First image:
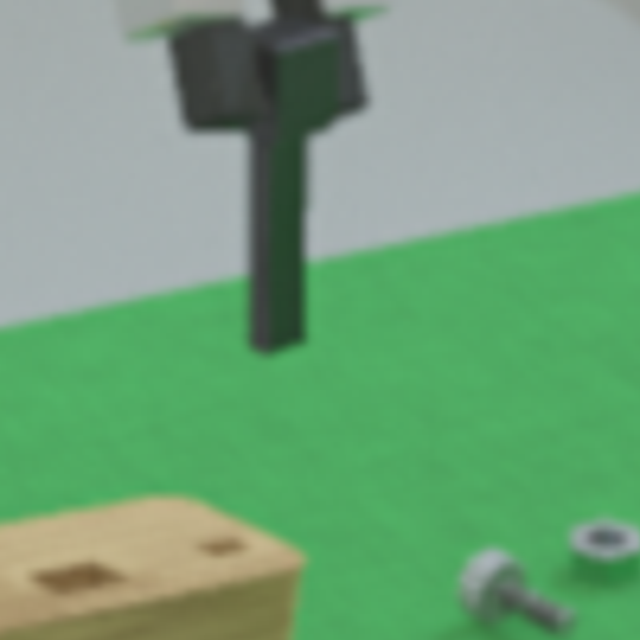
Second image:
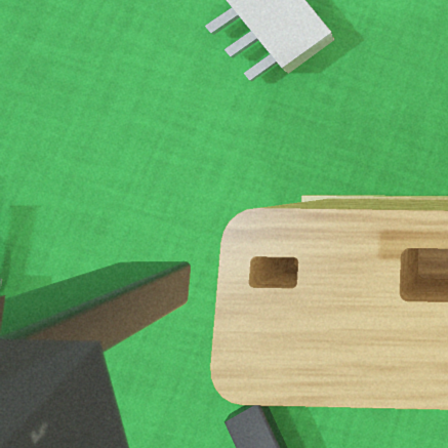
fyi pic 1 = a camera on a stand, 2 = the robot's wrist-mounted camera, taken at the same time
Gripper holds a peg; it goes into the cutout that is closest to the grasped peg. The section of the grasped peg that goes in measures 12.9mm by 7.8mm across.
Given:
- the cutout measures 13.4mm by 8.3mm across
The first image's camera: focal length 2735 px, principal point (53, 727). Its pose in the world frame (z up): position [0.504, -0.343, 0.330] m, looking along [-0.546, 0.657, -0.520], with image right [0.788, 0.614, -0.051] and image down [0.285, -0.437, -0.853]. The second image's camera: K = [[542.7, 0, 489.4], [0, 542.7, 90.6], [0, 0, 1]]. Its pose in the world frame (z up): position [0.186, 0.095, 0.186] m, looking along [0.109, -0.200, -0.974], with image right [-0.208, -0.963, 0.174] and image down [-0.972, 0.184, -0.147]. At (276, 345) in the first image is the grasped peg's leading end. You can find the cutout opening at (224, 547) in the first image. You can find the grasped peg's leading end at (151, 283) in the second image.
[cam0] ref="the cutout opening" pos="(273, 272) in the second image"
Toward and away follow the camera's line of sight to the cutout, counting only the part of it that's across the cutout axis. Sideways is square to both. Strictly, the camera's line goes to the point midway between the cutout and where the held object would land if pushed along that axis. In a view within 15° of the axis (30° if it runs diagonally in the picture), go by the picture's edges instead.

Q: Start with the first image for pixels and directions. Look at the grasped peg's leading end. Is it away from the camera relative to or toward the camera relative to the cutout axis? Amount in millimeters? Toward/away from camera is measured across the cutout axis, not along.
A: toward, 4.2 mm
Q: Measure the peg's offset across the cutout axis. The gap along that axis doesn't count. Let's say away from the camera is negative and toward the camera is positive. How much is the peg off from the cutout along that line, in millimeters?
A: +4.2 mm
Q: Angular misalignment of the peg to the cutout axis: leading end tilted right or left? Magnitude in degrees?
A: right, 6.9 deg
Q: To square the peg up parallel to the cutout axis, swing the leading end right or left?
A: left
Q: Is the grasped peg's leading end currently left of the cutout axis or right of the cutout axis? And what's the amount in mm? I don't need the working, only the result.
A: right, 5.6 mm
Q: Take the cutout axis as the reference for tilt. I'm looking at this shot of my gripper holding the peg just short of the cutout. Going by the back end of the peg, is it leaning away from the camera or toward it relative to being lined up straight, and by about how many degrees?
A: Toward the camera, 6.6°
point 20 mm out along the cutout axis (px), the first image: (235, 468)
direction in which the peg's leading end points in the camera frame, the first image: [0.03, 0.87, 0.50]
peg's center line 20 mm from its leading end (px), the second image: (86, 312)
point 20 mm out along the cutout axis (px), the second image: (238, 287)
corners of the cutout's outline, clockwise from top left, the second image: (250, 256), (298, 257), (296, 288), (248, 287)
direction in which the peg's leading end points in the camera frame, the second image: [-0.14, 0.14, 0.98]
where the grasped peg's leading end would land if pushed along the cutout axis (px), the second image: (272, 246)
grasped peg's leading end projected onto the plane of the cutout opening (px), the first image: (247, 556)
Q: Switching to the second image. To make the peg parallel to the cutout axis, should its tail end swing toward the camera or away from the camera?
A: away
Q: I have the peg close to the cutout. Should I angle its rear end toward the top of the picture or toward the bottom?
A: Top
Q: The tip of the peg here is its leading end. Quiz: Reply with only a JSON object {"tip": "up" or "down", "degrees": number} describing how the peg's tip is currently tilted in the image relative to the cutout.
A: {"tip": "up", "degrees": 3.7}
